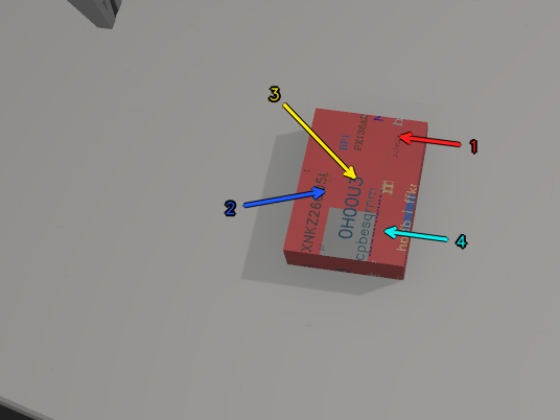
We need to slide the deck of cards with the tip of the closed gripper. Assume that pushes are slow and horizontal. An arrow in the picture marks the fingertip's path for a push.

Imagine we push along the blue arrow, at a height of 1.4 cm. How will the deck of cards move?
It slides along with almost no turn.
